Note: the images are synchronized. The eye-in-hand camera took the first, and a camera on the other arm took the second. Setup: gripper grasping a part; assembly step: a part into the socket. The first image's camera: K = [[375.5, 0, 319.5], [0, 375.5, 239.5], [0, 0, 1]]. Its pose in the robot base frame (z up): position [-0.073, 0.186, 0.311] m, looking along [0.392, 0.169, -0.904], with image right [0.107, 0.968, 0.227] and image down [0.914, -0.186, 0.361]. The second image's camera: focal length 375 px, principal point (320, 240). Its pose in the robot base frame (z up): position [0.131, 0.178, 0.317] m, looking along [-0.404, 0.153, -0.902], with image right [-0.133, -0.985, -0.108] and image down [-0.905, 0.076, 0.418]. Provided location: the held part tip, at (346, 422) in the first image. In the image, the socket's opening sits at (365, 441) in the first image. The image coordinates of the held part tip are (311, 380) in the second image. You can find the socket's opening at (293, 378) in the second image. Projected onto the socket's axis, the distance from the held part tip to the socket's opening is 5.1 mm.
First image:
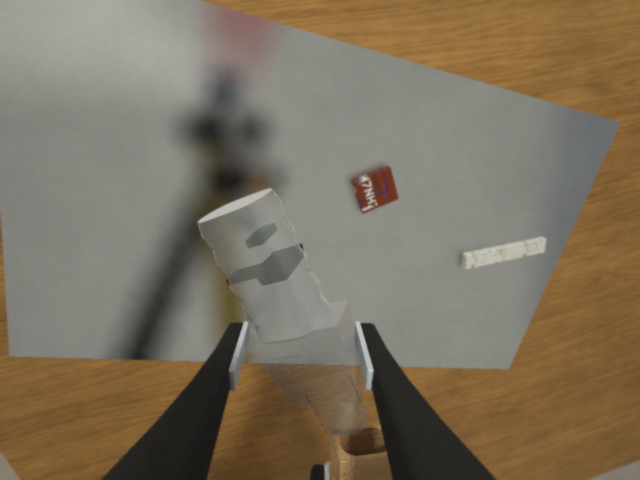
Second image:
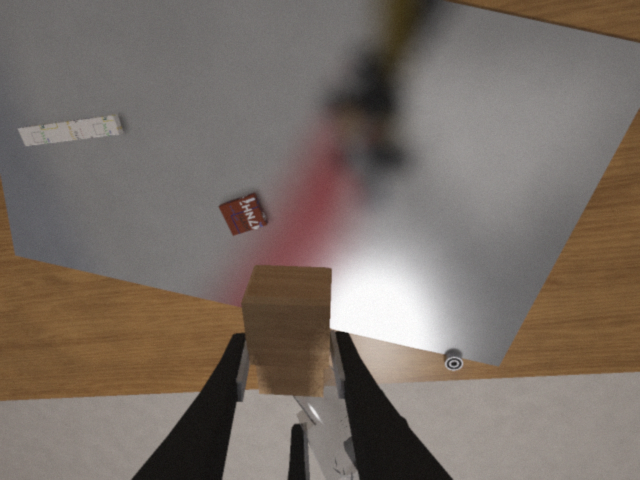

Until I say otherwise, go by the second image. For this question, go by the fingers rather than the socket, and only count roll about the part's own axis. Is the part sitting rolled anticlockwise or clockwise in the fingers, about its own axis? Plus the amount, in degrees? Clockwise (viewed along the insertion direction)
clockwise, 22°

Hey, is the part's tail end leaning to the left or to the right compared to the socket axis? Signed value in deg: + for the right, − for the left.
24

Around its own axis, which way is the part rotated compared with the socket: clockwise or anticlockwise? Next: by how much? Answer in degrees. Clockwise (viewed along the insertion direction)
clockwise, 30°

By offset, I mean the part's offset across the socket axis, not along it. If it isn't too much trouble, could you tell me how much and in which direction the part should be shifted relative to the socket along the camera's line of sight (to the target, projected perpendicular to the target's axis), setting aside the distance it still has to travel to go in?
2.9 mm toward the camera

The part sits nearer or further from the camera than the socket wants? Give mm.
Further, 2.9 mm.

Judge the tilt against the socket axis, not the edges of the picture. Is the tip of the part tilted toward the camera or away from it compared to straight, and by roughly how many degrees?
Away from the camera, 2°

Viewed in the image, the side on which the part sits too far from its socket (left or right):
Right

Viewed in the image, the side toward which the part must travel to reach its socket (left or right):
Left

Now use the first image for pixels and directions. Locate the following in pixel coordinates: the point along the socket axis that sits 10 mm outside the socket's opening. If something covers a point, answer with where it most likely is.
(366, 416)

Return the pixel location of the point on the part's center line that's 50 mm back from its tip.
(284, 301)

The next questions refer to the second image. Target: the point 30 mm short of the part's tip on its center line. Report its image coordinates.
(344, 427)

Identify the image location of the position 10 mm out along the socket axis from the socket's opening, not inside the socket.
(294, 397)

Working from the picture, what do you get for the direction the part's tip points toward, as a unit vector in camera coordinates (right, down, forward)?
[-0.41, -0.79, -0.47]

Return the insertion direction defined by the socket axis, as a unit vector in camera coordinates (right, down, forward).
[0.01, -0.86, -0.52]

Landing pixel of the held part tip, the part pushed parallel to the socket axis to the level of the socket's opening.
(311, 370)

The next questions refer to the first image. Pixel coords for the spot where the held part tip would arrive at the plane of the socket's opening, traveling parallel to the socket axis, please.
(345, 435)

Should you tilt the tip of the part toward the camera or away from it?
toward

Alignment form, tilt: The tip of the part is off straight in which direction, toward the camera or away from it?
The tip is off straight by 7° away from the camera.
